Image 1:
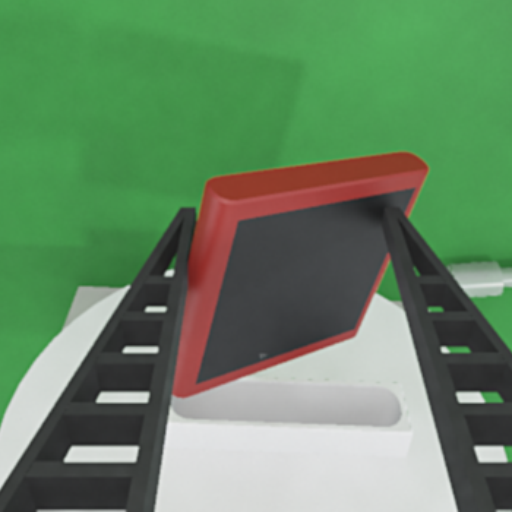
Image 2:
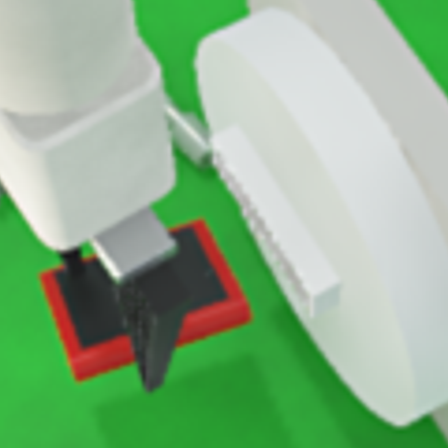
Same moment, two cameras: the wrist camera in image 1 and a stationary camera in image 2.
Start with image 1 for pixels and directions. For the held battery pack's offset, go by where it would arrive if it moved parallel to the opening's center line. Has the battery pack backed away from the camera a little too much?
Yes
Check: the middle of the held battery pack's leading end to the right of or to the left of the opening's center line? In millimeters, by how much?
7.0 mm left
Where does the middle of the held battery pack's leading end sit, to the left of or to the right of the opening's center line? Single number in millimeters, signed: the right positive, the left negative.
-7.0
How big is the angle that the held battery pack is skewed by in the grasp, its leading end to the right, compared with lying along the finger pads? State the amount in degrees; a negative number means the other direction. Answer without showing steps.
-13
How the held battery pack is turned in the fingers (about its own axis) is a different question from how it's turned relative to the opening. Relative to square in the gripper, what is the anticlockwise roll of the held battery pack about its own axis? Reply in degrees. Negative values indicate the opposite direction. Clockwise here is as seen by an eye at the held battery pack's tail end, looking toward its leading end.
32
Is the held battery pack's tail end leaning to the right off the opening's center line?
Yes
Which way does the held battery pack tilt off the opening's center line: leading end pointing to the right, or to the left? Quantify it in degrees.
9° left
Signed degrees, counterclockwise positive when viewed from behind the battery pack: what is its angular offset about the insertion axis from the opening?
+32
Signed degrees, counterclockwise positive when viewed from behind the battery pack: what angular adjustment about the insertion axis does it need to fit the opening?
-32
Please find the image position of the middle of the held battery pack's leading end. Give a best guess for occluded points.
(268, 353)
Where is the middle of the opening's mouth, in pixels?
(286, 401)
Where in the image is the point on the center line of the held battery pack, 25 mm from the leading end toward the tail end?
(289, 290)
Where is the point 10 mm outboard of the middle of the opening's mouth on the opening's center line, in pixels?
(289, 379)
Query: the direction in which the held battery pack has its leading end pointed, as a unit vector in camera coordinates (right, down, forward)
[-0.23, 0.84, 0.50]
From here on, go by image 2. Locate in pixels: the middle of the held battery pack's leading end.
(227, 267)
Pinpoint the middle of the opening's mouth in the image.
(260, 227)
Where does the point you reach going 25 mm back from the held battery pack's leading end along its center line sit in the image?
(160, 290)
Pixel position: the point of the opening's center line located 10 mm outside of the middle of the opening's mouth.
(236, 239)
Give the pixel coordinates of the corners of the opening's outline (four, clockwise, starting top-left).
(212, 144), (309, 294), (310, 312), (214, 164)
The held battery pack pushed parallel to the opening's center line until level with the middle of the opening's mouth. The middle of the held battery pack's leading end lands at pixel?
(270, 245)
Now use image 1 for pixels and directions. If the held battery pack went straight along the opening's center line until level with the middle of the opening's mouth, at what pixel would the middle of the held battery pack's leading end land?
(264, 393)
